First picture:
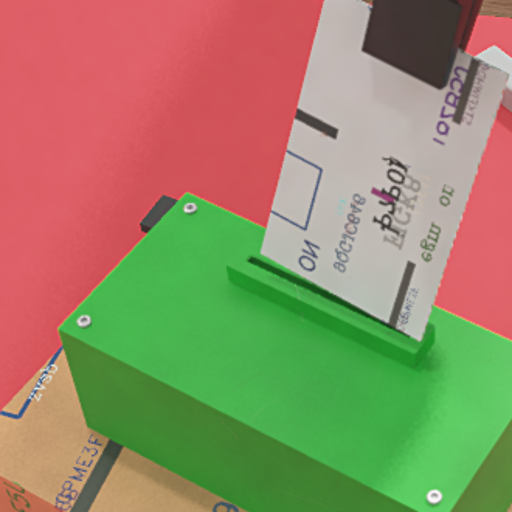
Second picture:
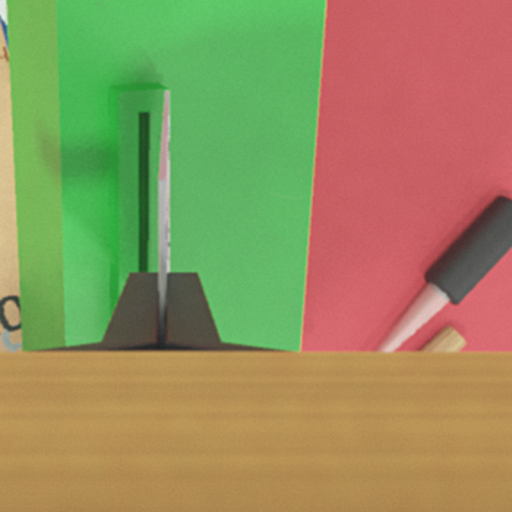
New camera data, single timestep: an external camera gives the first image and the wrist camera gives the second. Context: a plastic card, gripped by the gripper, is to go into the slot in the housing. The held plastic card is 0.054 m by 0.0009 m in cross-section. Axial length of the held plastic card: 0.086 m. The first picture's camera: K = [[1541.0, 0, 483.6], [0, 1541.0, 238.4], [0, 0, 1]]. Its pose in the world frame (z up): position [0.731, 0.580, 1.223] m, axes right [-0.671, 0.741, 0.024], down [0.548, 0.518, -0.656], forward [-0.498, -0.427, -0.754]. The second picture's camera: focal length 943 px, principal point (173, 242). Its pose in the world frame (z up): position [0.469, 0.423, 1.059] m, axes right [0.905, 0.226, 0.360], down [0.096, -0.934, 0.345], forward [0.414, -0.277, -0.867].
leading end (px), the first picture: (339, 296)
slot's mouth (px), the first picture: (328, 294)
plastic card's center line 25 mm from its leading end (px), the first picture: (360, 224)
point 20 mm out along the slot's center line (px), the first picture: (325, 249)
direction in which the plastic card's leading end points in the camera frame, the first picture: [-0.28, 0.81, 0.52]
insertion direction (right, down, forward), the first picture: [-0.02, 0.66, 0.75]
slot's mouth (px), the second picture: (144, 236)
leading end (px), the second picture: (167, 218)
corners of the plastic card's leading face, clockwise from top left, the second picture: (165, 97), (169, 97), (169, 331), (165, 331)
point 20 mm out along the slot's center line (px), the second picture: (177, 270)
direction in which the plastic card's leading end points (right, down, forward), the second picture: [0.00, -0.28, 0.96]
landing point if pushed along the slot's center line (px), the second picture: (157, 209)
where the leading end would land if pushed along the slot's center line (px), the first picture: (340, 309)
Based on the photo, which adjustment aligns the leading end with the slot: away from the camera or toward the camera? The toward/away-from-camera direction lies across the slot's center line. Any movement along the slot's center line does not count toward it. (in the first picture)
away
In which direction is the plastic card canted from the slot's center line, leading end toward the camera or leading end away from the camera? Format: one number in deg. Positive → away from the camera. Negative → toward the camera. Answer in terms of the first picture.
-14
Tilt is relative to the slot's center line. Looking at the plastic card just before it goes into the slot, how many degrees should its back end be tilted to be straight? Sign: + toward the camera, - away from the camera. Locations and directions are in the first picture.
+14°
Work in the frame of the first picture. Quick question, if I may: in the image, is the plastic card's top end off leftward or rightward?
It is off 17° rightward.
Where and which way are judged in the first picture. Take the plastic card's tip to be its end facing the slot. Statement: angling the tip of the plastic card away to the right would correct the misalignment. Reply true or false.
true
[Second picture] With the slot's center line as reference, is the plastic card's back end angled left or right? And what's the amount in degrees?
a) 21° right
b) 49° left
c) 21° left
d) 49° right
c
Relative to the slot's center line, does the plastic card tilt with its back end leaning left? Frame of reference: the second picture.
yes
